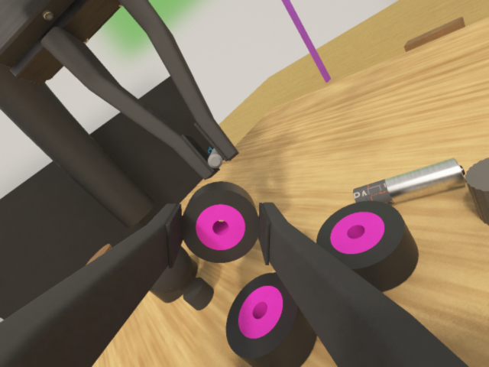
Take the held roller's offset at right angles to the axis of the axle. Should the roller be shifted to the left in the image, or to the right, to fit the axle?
It should be shifted to the left.
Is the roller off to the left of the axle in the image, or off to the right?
It's off to the right.
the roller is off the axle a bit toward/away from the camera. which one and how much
away, 30.8 mm
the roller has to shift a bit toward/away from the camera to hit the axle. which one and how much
toward, 30.8 mm
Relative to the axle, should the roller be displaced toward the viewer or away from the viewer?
Toward the viewer
